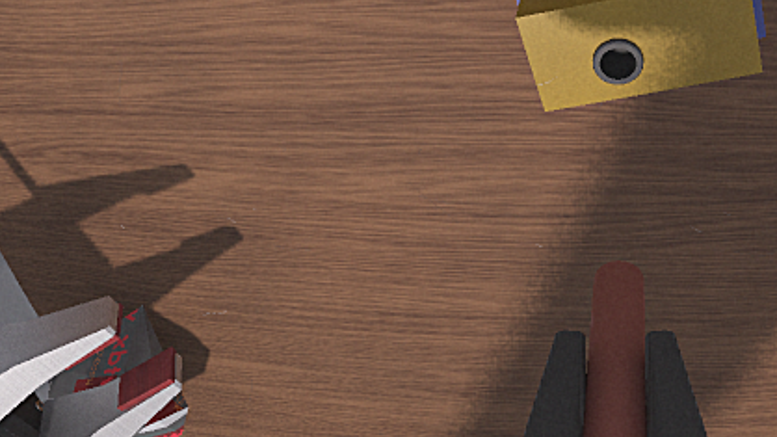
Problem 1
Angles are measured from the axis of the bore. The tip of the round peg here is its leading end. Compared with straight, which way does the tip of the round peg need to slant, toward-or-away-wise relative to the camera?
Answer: Toward the camera
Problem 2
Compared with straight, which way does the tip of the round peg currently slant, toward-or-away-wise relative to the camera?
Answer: Away from the camera
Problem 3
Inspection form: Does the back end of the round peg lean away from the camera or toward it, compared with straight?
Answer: The back end leans 12° toward the camera.
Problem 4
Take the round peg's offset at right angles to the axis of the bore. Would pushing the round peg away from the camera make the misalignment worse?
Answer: No
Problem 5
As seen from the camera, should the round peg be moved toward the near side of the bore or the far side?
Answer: far
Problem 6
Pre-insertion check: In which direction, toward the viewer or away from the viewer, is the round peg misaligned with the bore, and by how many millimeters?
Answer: Toward the viewer, 3.0 mm
